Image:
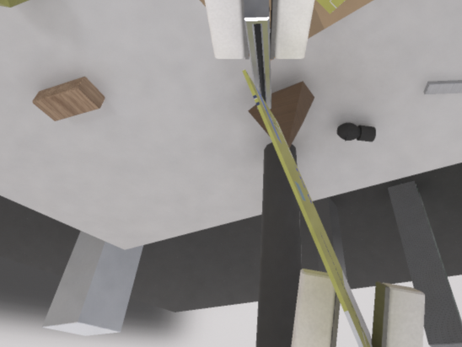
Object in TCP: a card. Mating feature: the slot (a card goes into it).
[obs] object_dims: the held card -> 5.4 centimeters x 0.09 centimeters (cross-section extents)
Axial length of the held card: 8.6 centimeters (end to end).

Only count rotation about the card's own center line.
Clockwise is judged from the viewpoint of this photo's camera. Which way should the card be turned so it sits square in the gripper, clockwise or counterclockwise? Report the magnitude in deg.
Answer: Clockwise, 11.1 deg
